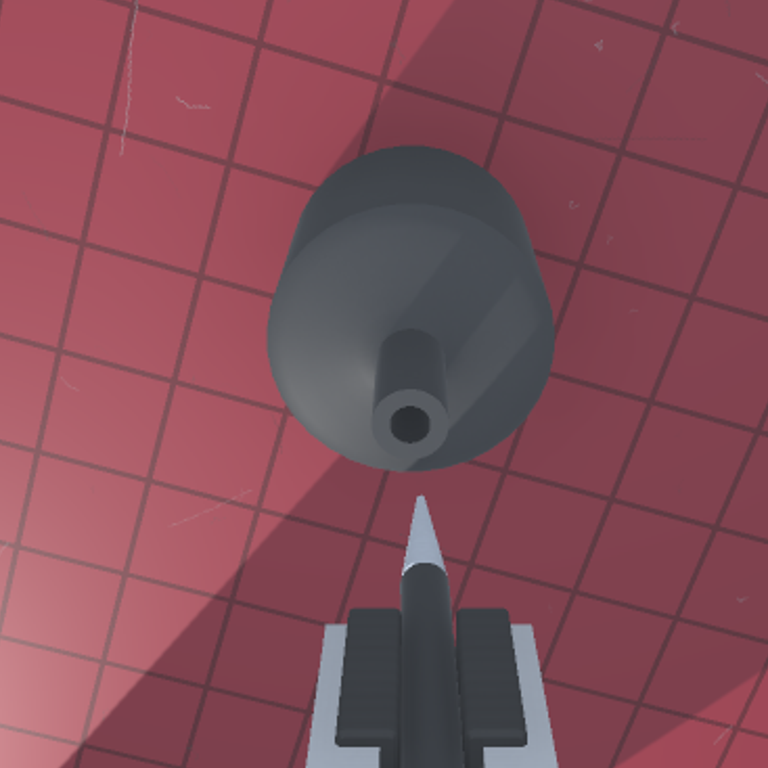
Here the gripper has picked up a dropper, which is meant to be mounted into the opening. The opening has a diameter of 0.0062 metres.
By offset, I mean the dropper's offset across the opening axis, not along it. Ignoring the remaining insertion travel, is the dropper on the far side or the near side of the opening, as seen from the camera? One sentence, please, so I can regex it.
It is on the far side.
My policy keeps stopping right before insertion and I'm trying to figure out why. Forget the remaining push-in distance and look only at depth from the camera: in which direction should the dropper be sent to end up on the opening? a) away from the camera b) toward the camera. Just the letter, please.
b
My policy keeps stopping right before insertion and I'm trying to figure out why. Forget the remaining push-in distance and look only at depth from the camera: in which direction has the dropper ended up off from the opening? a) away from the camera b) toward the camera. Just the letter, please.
a
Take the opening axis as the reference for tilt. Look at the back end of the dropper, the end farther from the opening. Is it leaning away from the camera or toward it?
Toward it
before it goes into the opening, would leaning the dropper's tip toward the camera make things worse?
no
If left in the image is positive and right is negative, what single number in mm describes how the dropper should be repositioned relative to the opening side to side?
+1.5 mm
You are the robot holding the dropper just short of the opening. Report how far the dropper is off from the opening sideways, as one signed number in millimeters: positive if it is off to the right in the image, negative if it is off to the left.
+1.5 mm
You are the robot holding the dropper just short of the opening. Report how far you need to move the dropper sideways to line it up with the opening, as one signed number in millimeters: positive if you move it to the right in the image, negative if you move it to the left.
-1.5 mm
